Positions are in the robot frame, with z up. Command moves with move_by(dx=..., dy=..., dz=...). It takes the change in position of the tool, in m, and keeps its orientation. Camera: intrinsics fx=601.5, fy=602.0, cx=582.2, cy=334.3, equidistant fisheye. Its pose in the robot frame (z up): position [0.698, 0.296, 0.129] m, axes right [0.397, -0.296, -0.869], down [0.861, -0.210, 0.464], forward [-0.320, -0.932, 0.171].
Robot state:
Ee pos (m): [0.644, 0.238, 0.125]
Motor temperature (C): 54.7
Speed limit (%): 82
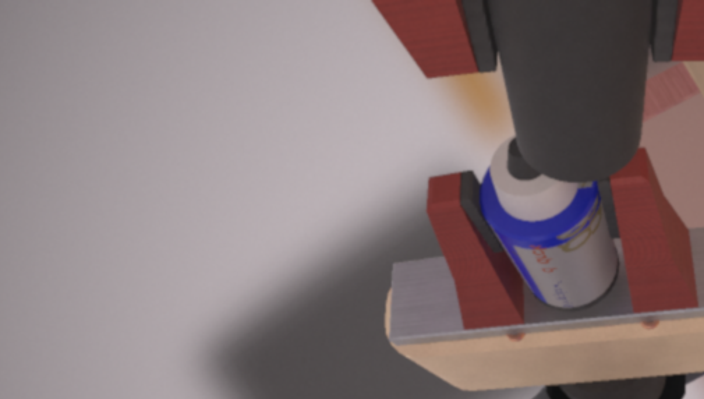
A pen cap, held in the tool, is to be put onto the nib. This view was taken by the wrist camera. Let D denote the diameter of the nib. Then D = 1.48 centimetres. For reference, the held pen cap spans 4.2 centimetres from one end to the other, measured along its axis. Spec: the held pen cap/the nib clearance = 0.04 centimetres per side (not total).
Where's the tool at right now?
[0.644, 0.238, 0.125]
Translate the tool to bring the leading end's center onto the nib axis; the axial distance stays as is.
move_by(dx=-0.005, dy=0.001, dz=0.009)
